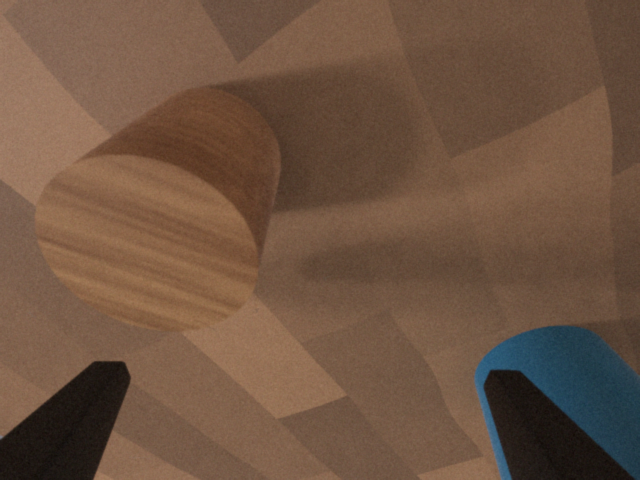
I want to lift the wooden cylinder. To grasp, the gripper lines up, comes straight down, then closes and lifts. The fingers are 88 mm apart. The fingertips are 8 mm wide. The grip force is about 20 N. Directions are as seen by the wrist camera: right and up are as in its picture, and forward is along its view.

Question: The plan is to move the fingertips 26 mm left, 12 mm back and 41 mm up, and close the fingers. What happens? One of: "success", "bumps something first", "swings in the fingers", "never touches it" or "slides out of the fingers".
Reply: success

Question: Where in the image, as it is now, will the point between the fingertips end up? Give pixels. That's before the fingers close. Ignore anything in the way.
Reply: (184, 203)

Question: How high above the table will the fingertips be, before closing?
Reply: 19 mm
